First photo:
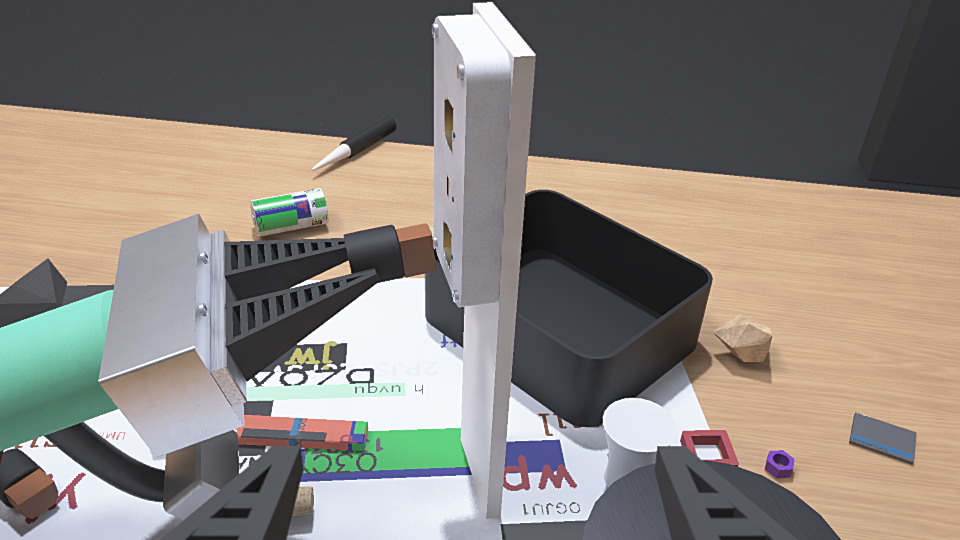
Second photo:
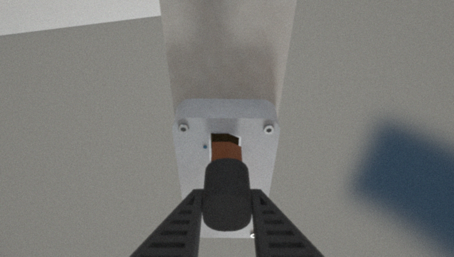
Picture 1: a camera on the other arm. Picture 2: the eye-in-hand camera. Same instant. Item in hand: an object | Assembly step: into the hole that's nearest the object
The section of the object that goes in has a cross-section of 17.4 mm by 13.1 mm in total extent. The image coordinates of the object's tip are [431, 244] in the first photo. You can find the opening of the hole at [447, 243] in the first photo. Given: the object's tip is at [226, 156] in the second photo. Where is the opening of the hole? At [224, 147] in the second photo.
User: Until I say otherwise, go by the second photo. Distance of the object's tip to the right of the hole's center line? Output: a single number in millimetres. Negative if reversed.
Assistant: 0.9

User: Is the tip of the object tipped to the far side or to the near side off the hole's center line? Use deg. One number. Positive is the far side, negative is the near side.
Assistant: 6.1

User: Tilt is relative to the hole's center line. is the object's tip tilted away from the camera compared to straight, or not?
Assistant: yes

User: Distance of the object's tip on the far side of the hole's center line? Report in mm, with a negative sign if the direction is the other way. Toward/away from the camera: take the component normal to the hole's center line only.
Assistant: 0.0
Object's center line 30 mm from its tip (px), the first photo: [356, 259]
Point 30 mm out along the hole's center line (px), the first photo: [372, 252]
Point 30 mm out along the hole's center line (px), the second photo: [224, 199]
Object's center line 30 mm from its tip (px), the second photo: [227, 207]
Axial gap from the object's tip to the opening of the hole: 6.3 mm
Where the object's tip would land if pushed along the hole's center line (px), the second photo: [226, 147]
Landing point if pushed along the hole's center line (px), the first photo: [446, 242]
